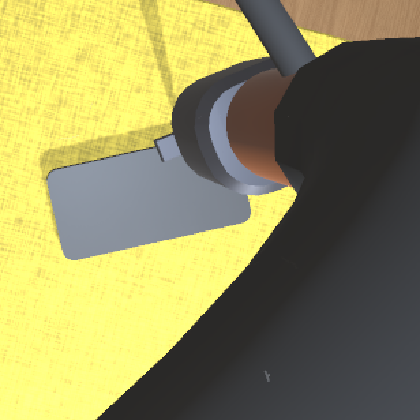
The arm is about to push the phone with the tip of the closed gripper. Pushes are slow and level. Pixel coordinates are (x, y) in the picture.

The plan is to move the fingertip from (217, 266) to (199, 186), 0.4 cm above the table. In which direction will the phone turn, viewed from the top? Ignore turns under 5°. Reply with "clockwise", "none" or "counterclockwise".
counterclockwise
